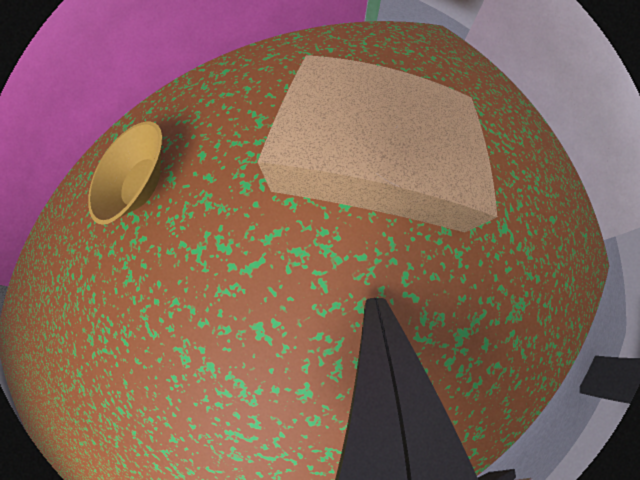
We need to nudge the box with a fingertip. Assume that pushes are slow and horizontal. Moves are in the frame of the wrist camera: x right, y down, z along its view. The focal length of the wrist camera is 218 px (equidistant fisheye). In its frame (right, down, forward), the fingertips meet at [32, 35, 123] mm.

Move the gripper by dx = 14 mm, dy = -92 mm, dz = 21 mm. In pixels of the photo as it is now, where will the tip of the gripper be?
[385, 161]

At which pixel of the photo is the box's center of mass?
[388, 129]

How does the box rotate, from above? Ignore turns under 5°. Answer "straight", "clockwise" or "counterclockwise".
straight

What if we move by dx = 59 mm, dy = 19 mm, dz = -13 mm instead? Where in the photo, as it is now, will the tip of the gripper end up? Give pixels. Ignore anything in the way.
[464, 326]
